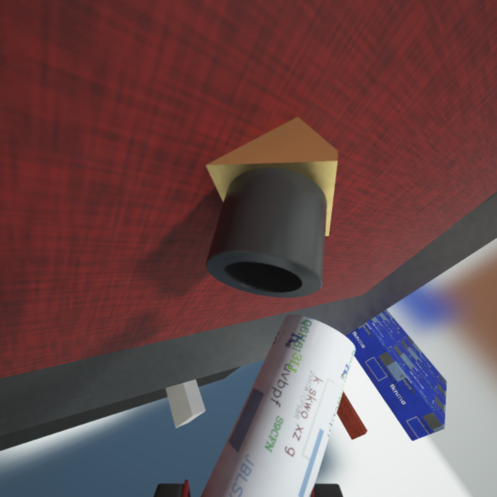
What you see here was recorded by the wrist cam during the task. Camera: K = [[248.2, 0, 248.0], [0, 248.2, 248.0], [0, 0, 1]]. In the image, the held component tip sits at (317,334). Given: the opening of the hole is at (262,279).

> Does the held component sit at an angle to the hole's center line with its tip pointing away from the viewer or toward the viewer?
away
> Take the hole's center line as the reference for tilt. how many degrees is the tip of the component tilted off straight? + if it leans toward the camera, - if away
-6°
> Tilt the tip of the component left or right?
Left
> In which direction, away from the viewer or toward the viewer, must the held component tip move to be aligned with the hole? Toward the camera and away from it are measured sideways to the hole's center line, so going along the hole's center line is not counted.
toward
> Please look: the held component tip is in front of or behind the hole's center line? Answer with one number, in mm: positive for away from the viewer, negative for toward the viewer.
8.8
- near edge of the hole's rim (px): (259,262)
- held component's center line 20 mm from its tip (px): (294,394)
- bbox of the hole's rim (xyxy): [223, 261, 302, 292]
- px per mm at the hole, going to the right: 2.9
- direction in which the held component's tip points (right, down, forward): [0.48, -0.75, 0.45]
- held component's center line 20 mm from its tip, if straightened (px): (313,402)
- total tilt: 18°
